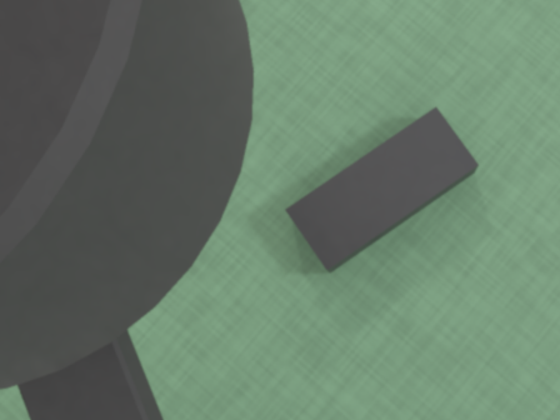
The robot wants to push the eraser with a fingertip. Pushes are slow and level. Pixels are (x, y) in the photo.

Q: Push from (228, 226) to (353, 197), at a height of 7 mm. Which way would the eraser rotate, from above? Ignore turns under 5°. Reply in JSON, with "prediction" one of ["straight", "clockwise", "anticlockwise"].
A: {"prediction": "straight"}
